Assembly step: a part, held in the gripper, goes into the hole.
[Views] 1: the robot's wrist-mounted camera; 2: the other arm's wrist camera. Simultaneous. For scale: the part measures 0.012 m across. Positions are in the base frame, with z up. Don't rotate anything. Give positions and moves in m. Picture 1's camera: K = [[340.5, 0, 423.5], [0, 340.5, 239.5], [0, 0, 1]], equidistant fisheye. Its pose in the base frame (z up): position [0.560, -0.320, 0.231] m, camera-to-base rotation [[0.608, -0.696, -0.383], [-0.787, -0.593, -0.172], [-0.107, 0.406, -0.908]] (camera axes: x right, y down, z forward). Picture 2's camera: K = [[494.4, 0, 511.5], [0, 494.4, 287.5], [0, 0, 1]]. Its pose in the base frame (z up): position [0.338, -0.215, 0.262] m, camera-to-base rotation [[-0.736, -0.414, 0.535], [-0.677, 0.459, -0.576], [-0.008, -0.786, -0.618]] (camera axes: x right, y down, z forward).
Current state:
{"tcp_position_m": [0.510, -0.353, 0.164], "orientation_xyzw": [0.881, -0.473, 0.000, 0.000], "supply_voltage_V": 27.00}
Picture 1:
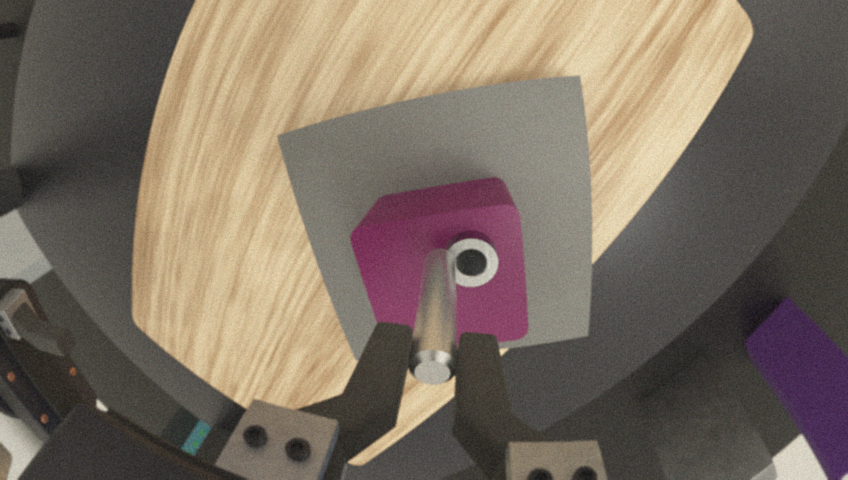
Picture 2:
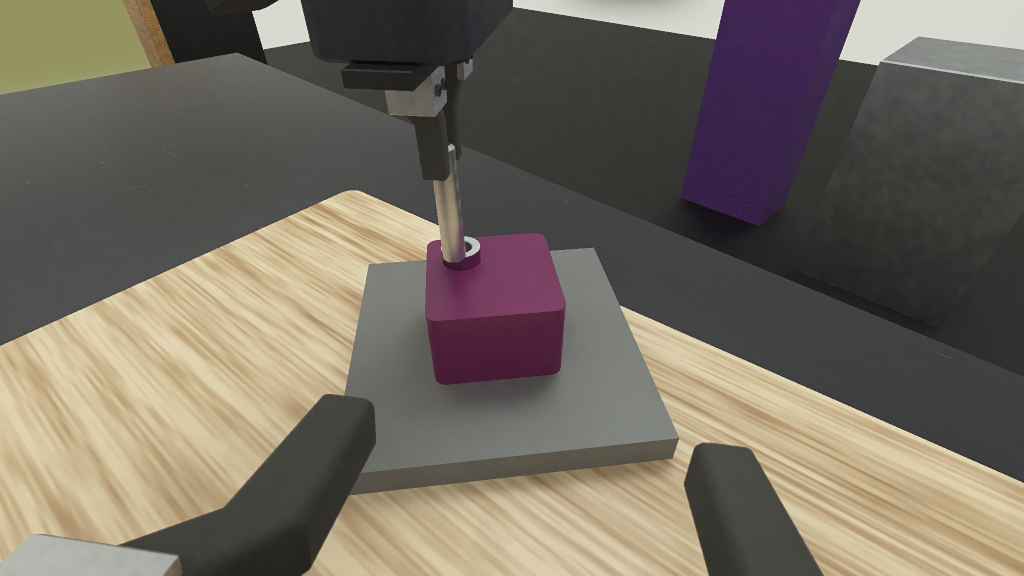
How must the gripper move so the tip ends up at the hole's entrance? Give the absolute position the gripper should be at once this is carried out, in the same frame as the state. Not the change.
[0.517, -0.363, 0.164]
